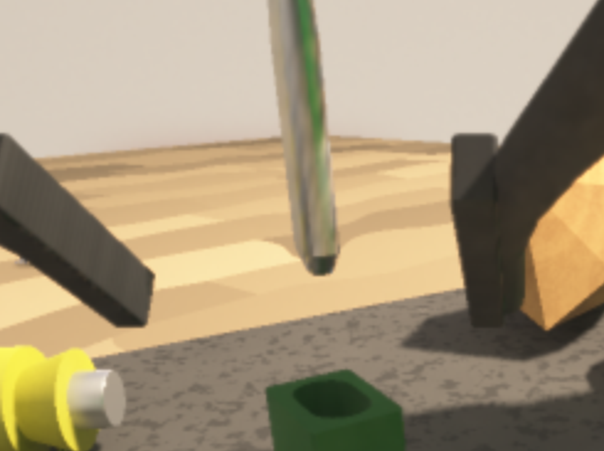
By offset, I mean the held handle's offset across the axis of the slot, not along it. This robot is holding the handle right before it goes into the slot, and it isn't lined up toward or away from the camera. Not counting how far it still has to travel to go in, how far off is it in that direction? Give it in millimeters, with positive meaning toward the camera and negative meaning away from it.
-10.4 mm

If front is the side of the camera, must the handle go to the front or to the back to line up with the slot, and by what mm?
To the front, 10.4 mm.

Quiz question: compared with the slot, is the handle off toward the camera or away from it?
Away from it
